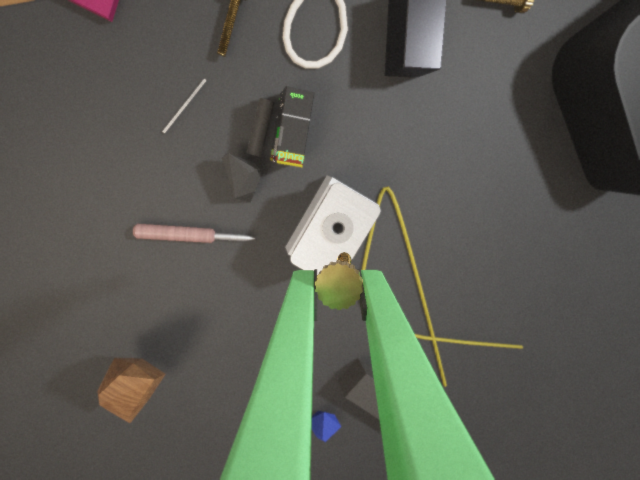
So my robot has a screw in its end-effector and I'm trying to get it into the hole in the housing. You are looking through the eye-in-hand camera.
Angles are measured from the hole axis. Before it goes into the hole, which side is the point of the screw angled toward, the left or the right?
It's angled toward the right.
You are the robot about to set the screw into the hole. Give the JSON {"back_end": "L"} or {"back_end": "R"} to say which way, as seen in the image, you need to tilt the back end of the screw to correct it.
{"back_end": "R"}
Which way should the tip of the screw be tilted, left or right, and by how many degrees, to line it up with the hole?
Left, 6 degrees
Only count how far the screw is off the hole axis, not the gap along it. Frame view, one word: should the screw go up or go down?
up
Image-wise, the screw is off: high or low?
Low
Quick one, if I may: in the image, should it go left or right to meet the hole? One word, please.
right
